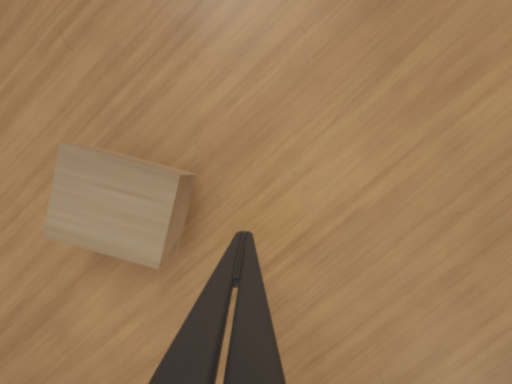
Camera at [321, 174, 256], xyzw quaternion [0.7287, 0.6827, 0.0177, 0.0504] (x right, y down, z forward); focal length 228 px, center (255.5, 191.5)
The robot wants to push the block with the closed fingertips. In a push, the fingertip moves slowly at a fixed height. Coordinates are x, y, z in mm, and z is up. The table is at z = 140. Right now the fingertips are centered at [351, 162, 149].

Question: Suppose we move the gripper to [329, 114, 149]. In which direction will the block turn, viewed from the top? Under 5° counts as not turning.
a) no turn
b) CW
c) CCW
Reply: c

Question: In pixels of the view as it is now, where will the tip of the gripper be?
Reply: [142, 194]

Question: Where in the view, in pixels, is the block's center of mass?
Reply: [125, 203]

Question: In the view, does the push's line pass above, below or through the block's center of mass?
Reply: Above it

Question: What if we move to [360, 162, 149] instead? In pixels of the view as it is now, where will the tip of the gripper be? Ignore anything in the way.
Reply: [245, 251]

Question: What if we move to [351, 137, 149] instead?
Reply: [194, 237]

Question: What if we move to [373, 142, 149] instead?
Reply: [207, 280]
